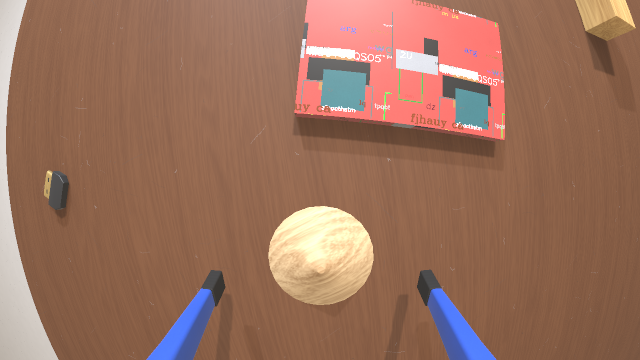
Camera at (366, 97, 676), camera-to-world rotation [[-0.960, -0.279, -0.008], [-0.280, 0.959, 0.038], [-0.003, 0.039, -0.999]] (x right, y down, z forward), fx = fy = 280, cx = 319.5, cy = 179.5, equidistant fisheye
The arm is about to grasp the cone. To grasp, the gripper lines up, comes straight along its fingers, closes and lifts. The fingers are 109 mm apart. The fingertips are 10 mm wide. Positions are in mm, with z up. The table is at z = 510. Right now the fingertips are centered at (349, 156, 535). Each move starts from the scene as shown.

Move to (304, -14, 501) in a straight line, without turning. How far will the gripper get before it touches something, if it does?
About 91 mm

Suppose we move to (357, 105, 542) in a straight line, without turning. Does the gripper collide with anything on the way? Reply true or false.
false

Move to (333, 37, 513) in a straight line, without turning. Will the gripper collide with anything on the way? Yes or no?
Yes
